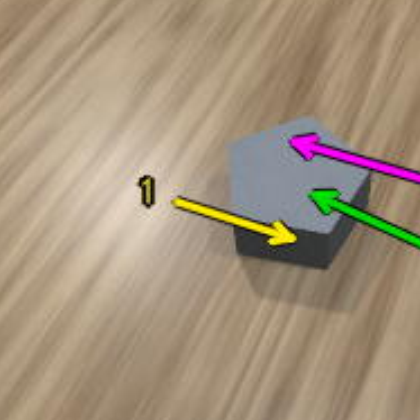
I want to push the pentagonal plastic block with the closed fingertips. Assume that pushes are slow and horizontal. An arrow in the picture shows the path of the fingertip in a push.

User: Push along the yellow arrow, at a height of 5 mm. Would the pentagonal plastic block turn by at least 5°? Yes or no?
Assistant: Yes
